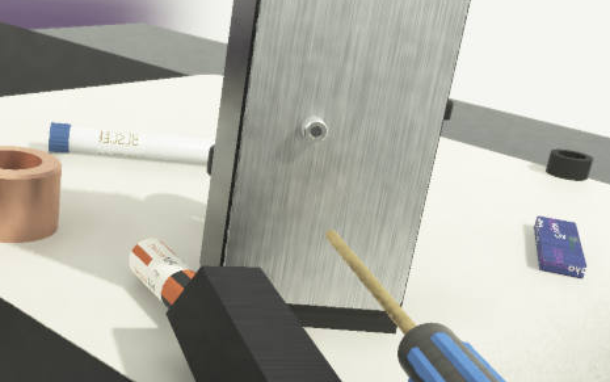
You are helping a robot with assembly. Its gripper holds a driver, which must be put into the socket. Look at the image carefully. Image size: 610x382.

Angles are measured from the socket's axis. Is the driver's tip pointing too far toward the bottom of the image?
Yes
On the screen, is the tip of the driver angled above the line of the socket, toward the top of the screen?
No
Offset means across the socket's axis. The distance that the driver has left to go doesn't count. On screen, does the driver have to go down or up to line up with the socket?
Up
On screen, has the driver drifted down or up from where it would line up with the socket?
Down
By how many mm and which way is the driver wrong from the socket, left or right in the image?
5.4 mm right
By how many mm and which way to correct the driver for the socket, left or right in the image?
5.4 mm left
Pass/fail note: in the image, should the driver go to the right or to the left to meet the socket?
To the left
